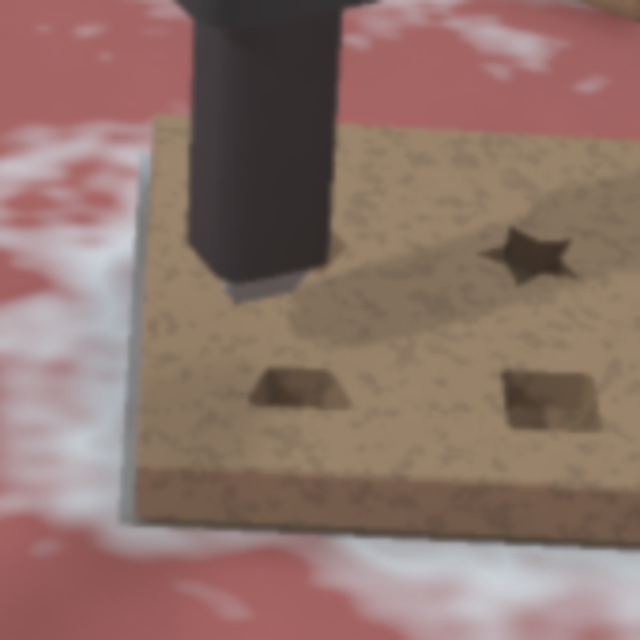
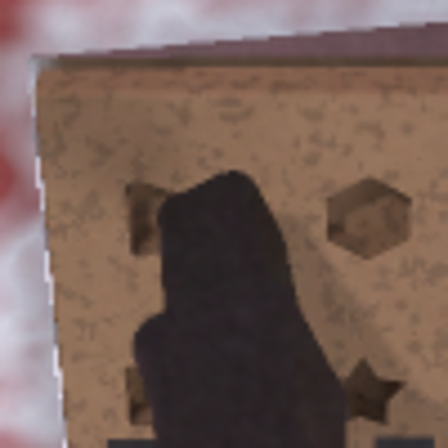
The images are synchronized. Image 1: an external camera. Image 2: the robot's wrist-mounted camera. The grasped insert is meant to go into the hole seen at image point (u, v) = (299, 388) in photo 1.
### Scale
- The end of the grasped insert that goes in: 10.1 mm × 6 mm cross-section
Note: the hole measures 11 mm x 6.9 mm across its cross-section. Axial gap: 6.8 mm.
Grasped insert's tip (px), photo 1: (256, 289)
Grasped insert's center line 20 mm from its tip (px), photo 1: (263, 124)
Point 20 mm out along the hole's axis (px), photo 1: (314, 234)
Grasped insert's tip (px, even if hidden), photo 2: (219, 210)
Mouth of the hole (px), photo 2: (156, 219)
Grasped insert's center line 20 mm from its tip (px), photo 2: (231, 296)
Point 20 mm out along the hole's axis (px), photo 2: (145, 307)
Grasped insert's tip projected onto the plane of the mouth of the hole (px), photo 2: (220, 183)
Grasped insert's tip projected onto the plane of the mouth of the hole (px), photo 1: (252, 339)

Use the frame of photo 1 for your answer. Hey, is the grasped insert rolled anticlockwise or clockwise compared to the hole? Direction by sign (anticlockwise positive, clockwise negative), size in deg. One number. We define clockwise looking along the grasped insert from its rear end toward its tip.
25

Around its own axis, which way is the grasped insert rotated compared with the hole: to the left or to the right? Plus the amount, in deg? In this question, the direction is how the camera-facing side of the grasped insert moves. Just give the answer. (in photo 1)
25 deg right

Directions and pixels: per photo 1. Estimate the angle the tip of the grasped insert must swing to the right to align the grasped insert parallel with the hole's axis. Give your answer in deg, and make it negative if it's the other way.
-2

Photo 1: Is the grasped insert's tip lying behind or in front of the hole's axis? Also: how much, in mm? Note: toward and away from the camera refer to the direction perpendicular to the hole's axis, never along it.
7.7 mm behind

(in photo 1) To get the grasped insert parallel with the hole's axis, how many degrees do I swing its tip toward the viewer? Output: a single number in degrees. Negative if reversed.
-5

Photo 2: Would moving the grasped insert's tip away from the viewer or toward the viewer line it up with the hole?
Away

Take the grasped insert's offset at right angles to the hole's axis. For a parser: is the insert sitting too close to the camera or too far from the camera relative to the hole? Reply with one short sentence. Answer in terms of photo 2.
It is too close to the camera.

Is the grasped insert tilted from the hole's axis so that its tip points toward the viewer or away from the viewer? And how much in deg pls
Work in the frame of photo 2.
2 deg away

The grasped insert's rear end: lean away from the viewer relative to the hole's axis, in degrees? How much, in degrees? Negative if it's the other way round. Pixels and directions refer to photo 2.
-2
